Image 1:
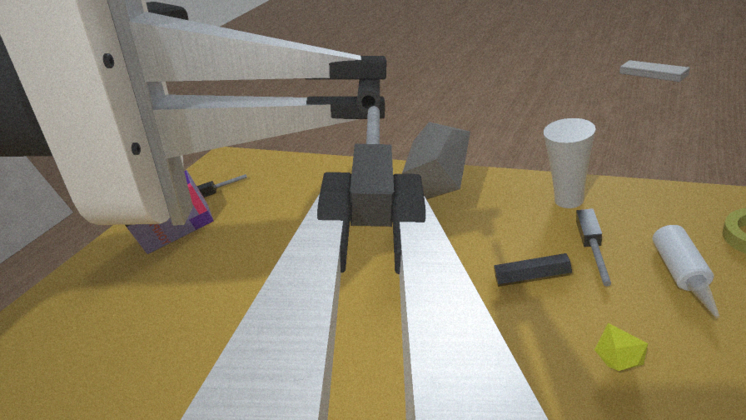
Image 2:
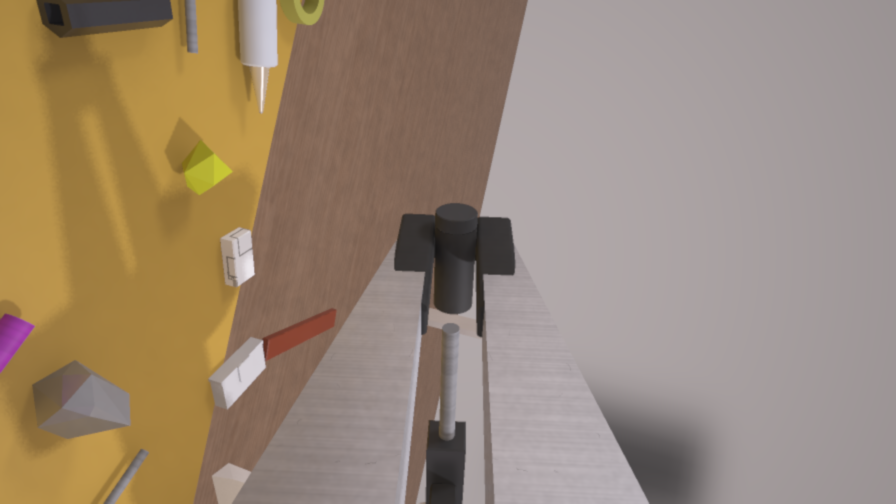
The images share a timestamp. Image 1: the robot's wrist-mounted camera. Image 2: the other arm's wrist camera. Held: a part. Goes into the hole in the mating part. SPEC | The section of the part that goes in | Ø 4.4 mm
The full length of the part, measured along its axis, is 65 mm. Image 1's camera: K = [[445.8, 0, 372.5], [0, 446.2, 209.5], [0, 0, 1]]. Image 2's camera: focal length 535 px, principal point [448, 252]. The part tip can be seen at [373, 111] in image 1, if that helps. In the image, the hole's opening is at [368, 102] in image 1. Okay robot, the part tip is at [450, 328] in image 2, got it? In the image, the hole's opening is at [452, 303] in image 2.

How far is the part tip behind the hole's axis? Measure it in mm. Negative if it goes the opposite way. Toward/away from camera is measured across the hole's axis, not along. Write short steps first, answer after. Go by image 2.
Image 2: tip at [450, 328], hole at [452, 303]
Image 1: tip at [373, 111], hole at [368, 102]
Let g be the gap along the axis, d the offset away from image 2's camera, and s the offset to the right in image 2
s ≈ -0.3 mm
In image 2 it looks 6.3 mm out along the axis: 0.82 g - 0.57 d = 6.3
In image 1 it looks 2.2 mm across the axis (right is positive): 1.0 d - 0.03 s = 2.2
Solving: g = 9.2 mm, d = 2.2 mm
Final answer: 2.2
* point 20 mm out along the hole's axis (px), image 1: [367, 122]
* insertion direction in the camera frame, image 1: [0.01, -0.57, 0.82]
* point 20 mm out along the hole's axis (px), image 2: [450, 367]
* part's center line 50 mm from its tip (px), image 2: [445, 463]
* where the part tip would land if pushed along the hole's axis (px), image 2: [452, 297]
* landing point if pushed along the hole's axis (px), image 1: [373, 102]
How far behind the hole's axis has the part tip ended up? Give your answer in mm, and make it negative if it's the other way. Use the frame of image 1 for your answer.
0.2
